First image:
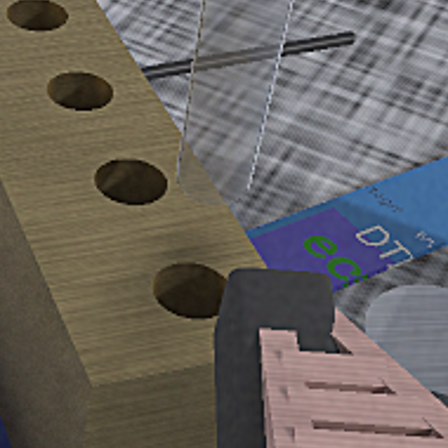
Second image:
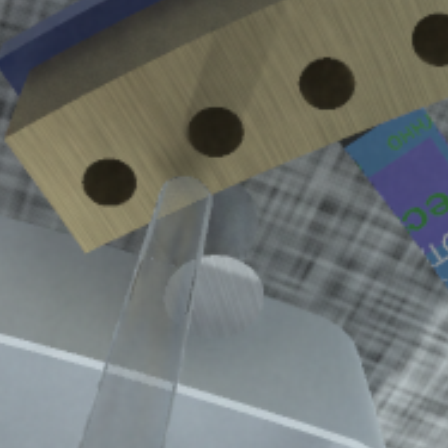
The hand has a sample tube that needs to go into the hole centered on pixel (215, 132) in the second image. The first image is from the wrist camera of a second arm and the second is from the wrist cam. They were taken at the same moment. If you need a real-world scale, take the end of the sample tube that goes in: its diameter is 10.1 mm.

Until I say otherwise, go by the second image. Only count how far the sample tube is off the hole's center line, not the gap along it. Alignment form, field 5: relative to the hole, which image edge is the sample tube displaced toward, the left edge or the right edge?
Left edge
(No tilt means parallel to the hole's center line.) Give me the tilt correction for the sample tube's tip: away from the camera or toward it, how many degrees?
Toward the camera, 3°
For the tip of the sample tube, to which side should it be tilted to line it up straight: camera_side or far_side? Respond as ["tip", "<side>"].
["tip", "camera_side"]
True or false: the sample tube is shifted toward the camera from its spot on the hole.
False
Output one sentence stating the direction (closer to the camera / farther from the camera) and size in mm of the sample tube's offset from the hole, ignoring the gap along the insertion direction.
The sample tube is 10.2 mm farther from the camera.
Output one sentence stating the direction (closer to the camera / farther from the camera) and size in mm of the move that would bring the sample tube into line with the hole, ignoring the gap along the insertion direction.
Move it 10.2 mm closer to the camera.
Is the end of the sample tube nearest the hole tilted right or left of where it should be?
right
